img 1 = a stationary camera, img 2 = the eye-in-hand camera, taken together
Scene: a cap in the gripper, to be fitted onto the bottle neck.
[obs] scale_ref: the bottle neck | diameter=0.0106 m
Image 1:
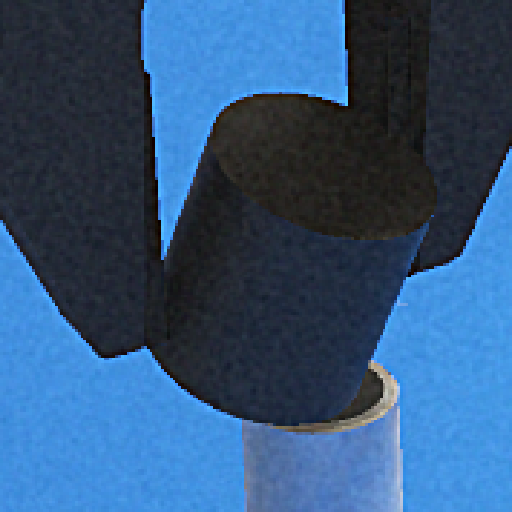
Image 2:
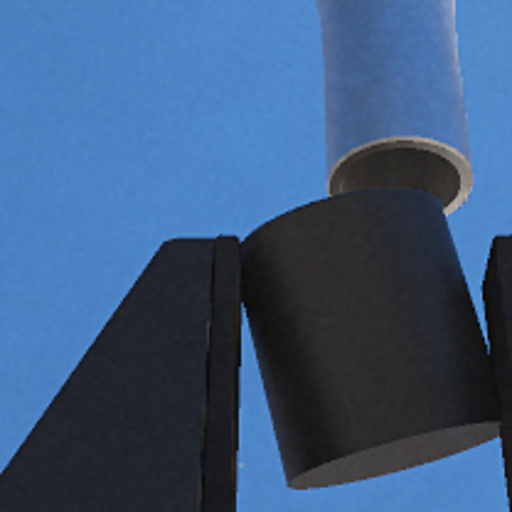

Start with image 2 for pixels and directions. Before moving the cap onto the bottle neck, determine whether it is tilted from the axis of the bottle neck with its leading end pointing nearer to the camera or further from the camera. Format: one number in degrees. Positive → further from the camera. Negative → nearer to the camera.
-18
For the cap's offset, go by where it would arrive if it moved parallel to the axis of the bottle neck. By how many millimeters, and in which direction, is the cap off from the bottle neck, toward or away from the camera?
1 mm toward the camera
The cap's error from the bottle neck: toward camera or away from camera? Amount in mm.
Toward camera, 1 mm.
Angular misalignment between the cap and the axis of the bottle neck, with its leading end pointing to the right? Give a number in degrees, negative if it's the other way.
-12
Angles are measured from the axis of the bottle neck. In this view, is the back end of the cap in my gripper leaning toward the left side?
No
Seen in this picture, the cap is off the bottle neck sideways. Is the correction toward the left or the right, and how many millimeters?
Toward the right, 5 mm
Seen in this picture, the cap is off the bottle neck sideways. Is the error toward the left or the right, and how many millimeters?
Toward the left, 5 mm
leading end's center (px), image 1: (250, 351)
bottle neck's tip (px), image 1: (318, 389)
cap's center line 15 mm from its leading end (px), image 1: (320, 174)
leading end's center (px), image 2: (336, 231)
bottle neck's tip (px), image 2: (400, 186)
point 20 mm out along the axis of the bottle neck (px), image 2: (420, 444)
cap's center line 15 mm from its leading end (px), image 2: (396, 444)
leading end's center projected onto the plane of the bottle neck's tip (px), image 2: (335, 184)
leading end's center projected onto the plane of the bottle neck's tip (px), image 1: (253, 405)
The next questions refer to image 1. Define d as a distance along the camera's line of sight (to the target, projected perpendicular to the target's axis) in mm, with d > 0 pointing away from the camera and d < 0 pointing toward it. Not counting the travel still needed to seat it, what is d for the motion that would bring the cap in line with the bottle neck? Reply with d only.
2
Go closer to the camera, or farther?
Farther.
